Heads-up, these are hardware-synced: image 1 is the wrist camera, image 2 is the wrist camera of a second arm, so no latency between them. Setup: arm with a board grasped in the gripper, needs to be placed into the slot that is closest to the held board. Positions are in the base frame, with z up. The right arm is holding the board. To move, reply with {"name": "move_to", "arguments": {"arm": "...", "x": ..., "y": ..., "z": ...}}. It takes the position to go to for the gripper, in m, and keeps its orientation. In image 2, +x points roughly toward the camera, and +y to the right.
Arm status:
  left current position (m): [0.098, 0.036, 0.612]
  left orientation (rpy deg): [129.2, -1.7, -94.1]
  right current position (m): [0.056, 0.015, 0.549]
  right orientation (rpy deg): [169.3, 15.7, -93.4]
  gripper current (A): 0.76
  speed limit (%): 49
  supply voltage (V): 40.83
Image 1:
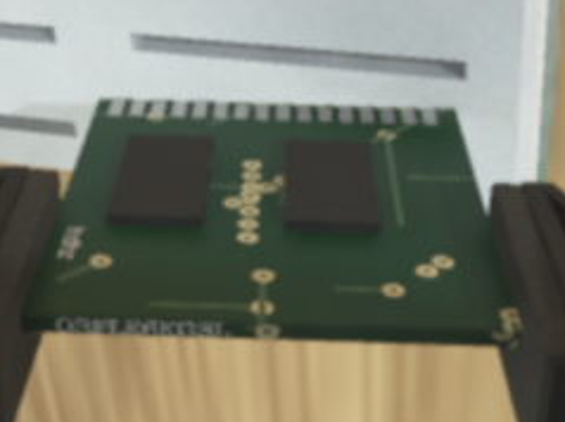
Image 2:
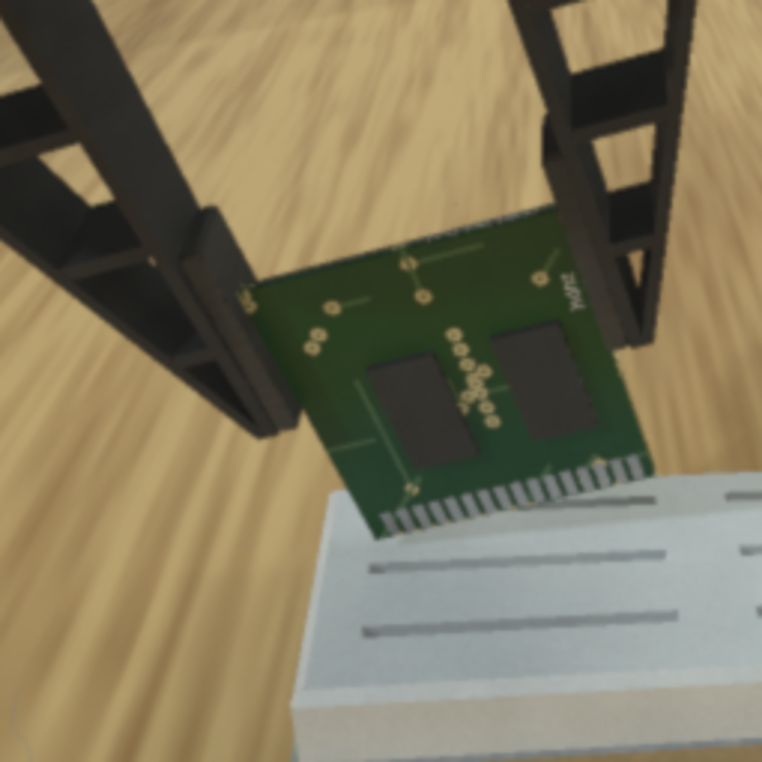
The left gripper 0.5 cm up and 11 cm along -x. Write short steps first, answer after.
Now at [0.098, 0.036, 0.612]
Move by [-0.110, 0.000, 0.005]
x: 0.098 - 0.110 = -0.012
y: 0.036 + 0.000 = 0.036
z: 0.612 + 0.005 = 0.617
Final answer: {"name": "move_to", "arguments": {"arm": "left", "x": -0.012, "y": 0.036, "z": 0.617}}
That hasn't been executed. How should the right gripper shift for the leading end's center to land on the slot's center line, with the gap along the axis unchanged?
{"name": "move_to", "arguments": {"arm": "right", "x": 0.058, "y": 0.015, "z": 0.549}}
